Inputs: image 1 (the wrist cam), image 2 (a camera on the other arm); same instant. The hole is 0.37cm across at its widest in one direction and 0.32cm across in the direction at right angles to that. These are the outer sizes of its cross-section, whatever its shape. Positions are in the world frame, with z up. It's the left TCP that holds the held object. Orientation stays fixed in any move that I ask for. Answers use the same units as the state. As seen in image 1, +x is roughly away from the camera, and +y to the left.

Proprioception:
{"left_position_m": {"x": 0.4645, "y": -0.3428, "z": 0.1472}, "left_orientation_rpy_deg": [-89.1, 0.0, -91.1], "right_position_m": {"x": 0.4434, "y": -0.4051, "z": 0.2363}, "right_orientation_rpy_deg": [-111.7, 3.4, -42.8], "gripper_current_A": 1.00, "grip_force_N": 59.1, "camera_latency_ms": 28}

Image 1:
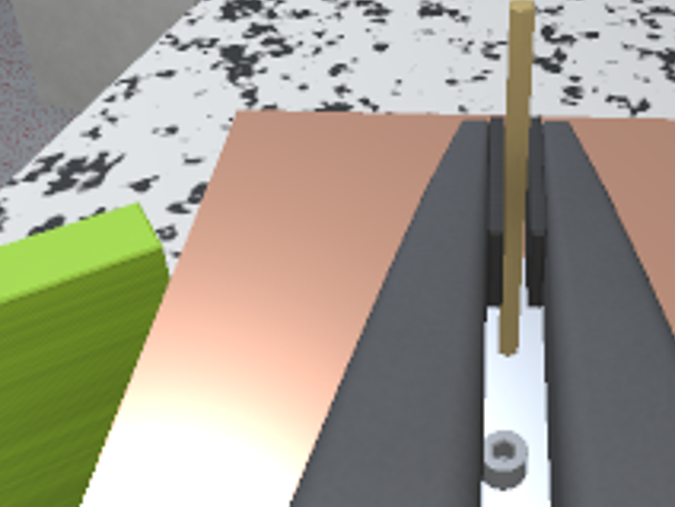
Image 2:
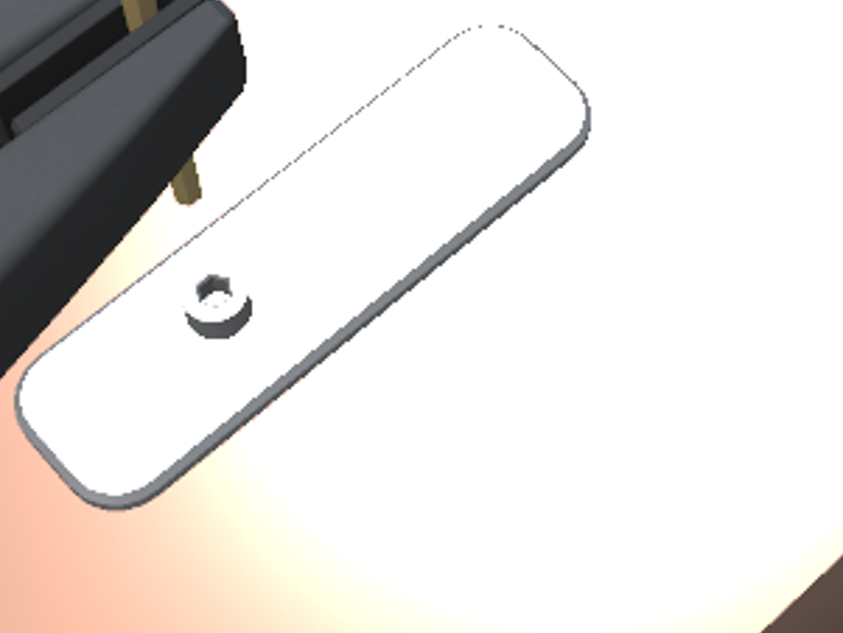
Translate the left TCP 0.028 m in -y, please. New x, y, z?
{"x": 0.4645, "y": -0.3708, "z": 0.1472}
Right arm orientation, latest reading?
[-111.7, 3.4, -42.8]
